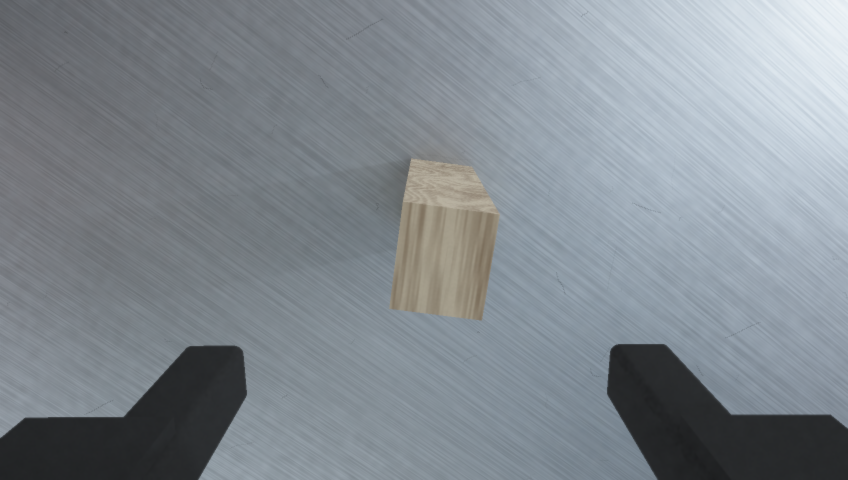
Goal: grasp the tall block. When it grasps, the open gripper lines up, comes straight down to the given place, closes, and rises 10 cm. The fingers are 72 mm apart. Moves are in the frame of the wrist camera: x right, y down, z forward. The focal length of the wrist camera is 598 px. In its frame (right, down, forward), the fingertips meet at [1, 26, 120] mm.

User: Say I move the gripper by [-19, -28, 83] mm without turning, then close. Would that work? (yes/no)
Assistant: no
